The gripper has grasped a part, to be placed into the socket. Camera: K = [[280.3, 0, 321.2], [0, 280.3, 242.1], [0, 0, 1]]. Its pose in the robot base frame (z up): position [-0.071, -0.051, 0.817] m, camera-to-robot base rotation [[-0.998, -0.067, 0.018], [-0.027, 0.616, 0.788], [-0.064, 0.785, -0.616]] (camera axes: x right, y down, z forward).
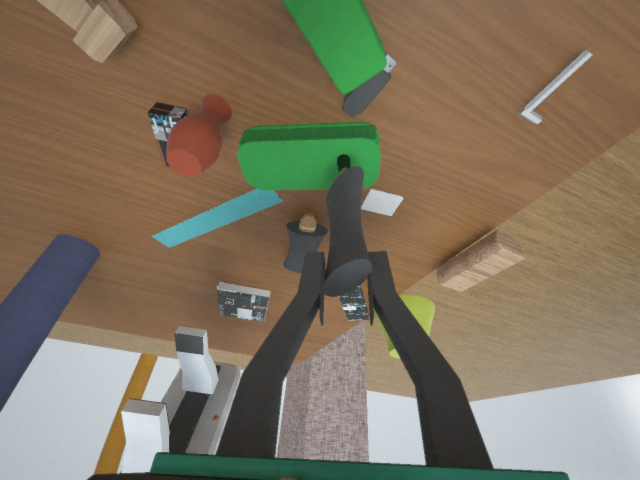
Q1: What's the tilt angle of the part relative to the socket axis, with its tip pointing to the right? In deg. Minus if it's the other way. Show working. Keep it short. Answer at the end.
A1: Tip at (343, 171)
50 mm back along its center line: (344, 225)
If it were straight, that would be at (342, 225)
The difference has a component of 2.1 px to the right
At about 1.74 px/mm, that's 2.1 / 1.74 = 1.2 mm
Its tail end leans asin(1.2 / 50) = 1° that way, so its tip points to the left
=> -1
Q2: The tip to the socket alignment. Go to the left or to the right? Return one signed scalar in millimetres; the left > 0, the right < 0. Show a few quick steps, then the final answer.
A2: Tip at (343, 171), socket at (343, 164)
Gap along the axis ≈ 4.4 mm
Pushed straight in, it lands at (344, 167)
Its miss has a component of 0.4 px to the right
Scale that way ≈ 1.45 px/mm
Offset = 0.4 / 1.45 = 0.3 mm
=> 0.3
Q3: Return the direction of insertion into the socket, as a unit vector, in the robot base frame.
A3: [0.00, 0.00, -1.00]
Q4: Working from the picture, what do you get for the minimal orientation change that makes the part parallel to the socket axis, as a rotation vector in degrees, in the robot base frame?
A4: [0, 1, 0]
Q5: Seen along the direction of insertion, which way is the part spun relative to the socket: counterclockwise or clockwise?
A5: It's spun clockwise.
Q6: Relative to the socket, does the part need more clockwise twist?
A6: No.
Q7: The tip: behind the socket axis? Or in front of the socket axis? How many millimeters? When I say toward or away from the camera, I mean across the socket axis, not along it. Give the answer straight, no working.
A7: Behind, 2.7 mm
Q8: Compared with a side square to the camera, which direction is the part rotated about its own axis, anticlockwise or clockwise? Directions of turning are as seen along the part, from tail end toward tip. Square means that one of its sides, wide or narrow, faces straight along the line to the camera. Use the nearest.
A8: Clockwise
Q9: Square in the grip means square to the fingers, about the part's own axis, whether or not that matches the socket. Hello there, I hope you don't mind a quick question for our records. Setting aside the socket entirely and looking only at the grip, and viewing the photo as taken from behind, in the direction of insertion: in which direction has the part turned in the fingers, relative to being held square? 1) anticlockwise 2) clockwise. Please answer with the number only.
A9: 2
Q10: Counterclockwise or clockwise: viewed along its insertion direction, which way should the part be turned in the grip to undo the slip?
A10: It should be turned counterclockwise in the grip.
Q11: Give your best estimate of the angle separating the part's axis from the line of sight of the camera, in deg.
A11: 38 degrees
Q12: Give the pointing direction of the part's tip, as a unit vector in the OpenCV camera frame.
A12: [0.04, -0.79, 0.62]
